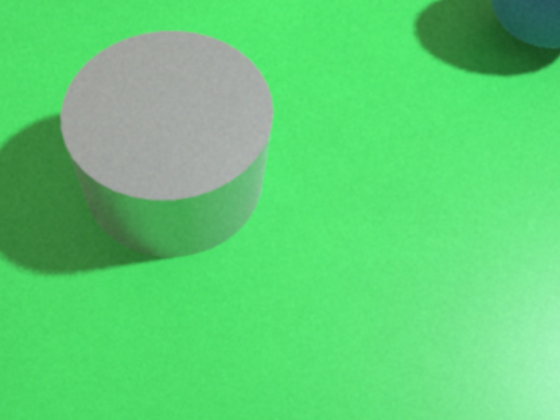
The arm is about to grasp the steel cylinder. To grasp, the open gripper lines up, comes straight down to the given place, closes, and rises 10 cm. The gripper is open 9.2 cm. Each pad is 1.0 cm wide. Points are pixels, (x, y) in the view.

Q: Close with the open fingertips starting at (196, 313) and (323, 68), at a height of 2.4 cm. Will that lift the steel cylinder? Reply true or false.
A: false
